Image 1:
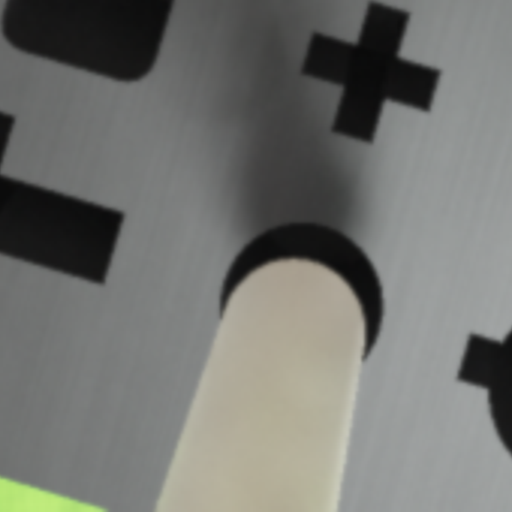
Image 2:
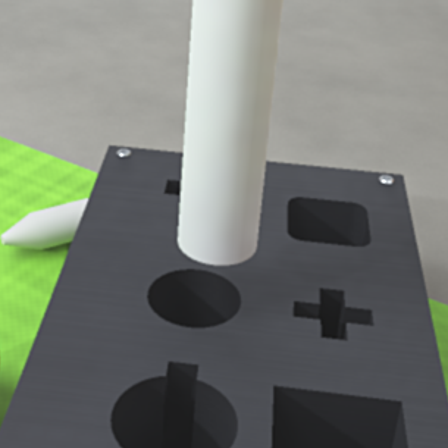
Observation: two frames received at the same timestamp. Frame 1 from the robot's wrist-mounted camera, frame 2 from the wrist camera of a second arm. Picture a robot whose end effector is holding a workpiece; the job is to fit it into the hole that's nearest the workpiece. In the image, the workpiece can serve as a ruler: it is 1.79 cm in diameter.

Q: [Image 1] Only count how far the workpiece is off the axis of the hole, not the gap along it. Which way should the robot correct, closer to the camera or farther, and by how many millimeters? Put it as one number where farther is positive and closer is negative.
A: +4.3 mm
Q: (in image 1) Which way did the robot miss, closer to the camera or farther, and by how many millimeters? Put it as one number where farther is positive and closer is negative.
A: -4.3 mm
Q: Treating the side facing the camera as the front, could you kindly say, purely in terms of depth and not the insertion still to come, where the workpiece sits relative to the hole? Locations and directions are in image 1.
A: In front of it
